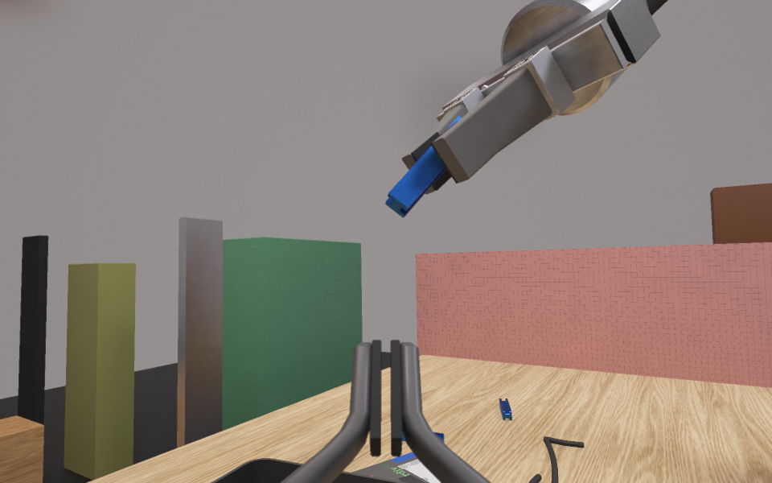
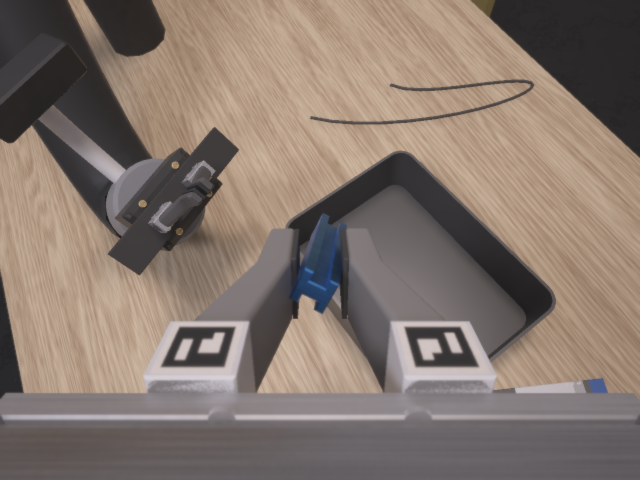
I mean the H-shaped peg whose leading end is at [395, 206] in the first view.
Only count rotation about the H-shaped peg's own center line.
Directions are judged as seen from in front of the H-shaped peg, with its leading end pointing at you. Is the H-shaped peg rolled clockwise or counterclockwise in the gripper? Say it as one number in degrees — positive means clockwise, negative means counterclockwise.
-26

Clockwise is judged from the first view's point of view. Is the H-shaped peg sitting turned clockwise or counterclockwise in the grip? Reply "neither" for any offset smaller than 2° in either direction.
counterclockwise
